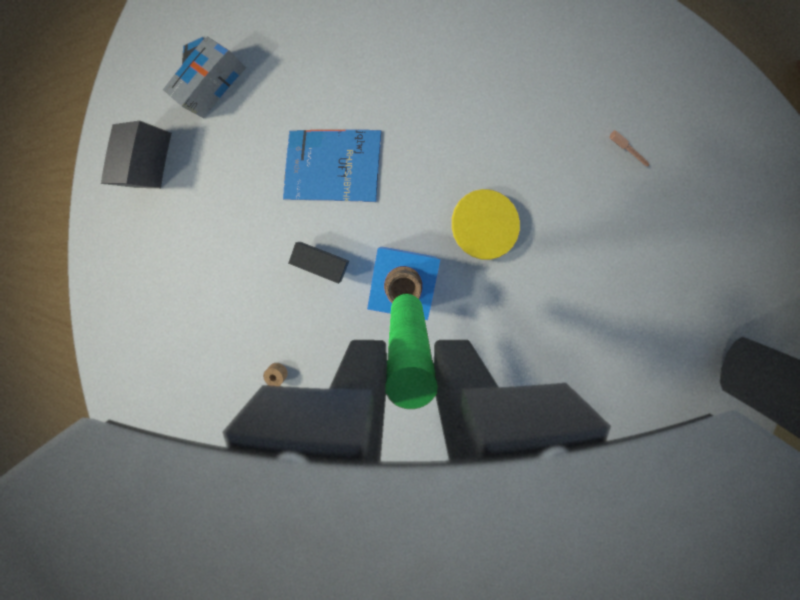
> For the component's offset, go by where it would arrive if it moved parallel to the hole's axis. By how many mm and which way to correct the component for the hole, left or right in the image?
1 mm left
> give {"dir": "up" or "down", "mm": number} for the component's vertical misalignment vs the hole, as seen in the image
{"dir": "down", "mm": 2}
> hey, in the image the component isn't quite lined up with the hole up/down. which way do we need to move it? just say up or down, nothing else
up
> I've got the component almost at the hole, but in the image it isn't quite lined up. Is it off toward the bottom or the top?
bottom
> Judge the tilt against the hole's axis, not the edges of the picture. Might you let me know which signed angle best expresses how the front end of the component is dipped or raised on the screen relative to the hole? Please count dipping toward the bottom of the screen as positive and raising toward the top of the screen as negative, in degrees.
-8°
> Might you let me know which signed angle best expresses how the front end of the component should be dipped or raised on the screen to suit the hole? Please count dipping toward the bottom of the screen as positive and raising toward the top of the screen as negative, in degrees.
+8°
